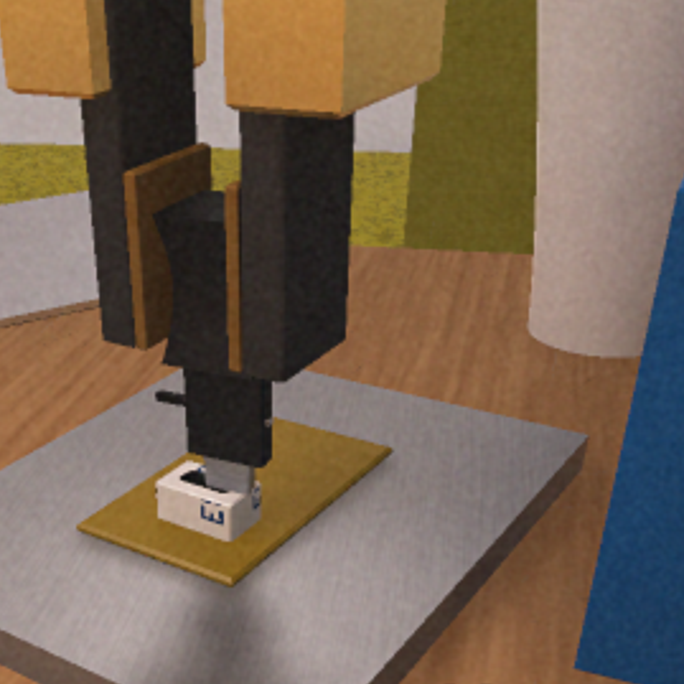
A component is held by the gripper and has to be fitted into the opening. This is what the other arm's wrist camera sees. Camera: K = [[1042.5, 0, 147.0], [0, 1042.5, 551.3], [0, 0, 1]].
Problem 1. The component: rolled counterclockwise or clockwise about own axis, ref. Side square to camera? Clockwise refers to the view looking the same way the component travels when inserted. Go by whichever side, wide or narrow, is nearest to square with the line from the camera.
clockwise
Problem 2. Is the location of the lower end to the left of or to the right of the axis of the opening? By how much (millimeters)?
4 mm right
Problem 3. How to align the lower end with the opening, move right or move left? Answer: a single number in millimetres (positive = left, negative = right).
+4
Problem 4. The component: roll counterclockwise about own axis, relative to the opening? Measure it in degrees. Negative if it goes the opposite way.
+7
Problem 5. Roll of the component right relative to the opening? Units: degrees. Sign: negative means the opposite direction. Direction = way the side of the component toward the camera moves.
+7
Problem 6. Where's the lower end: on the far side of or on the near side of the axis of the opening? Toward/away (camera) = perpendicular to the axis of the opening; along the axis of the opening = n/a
near side
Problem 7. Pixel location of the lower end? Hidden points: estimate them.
(229, 487)
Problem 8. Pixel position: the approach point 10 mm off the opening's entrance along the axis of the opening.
(207, 435)
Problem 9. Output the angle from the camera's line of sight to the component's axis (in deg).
60
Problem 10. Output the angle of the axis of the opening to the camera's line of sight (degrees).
62
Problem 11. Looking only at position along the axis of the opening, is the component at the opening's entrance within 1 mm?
yes
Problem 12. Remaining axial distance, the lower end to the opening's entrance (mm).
0 mm
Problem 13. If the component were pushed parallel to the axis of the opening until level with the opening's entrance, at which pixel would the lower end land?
(229, 488)
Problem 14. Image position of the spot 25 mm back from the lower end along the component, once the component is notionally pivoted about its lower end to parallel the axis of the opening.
(229, 366)
